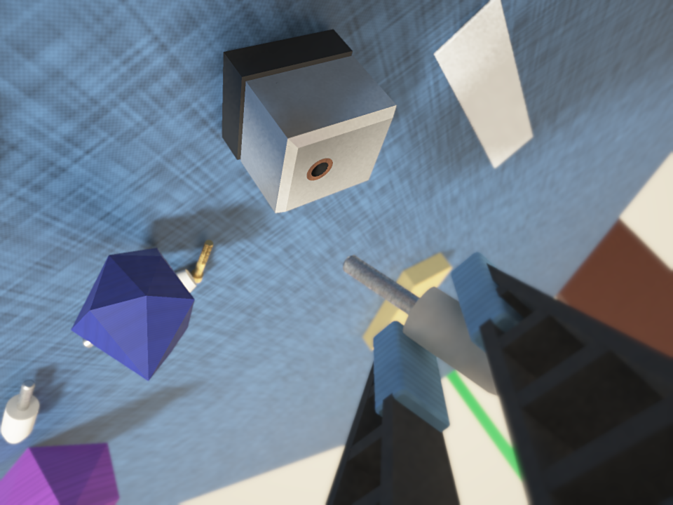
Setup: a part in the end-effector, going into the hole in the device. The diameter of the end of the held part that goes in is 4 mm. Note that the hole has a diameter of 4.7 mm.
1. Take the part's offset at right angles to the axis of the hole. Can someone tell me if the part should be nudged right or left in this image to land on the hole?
It should be nudged right.

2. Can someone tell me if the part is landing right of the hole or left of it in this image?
It's landing left of it.

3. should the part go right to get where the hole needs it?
yes

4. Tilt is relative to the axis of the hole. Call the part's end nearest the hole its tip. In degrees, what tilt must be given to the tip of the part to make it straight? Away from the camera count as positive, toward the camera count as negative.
-5°

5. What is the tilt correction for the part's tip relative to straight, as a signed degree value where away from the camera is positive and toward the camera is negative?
-5°

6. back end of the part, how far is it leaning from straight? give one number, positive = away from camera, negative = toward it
-5°

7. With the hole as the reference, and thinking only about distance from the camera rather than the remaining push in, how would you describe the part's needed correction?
Further from the camera

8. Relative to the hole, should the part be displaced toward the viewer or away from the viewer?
Away from the viewer

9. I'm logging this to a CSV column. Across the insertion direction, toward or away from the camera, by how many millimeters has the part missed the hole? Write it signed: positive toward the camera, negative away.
8.4

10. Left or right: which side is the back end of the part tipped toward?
Right
